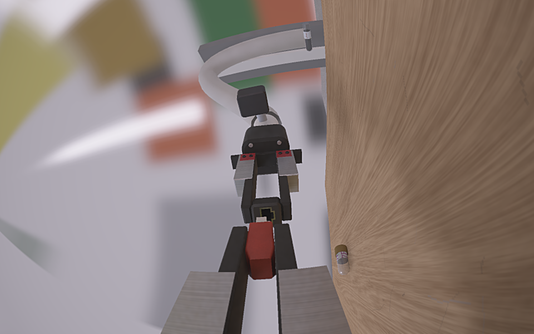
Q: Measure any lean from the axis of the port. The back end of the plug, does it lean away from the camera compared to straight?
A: No

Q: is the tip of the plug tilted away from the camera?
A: yes

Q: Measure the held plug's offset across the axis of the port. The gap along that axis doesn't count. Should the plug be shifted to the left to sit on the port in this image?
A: No

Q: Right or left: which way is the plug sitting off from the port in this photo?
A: left

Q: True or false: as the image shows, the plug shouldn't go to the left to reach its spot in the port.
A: True

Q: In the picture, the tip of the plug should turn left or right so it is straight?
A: right

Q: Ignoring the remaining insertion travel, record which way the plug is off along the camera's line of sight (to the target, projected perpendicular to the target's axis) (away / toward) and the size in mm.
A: Toward, 4.5 mm
